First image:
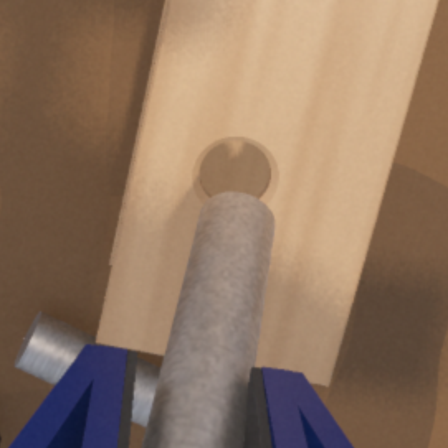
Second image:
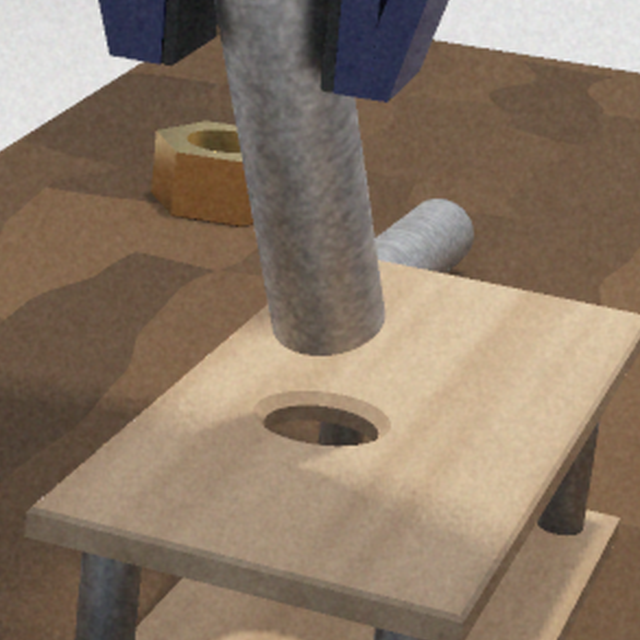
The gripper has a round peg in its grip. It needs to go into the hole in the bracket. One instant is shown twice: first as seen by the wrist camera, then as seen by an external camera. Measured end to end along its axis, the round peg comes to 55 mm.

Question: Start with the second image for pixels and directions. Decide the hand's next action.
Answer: Swing the round peg's tail end 12° to the right and 18° further from the camera, pivoting on its tip. Move the round peg 0.17 cm further from the camera. Then push it straight in.
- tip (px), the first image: (237, 220)
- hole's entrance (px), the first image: (235, 177)
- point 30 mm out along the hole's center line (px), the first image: (250, 289)
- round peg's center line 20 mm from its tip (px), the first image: (212, 346)
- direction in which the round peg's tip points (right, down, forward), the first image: [0.19, -0.52, 0.83]
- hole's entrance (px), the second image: (322, 417)
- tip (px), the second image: (328, 320)
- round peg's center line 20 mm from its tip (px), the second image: (298, 130)
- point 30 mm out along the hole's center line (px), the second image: (358, 97)
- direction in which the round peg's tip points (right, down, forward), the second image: [0.14, 0.82, 0.55]
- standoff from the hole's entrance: 1.00 cm
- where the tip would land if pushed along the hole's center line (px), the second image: (316, 424)
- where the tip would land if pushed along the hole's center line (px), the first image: (233, 188)
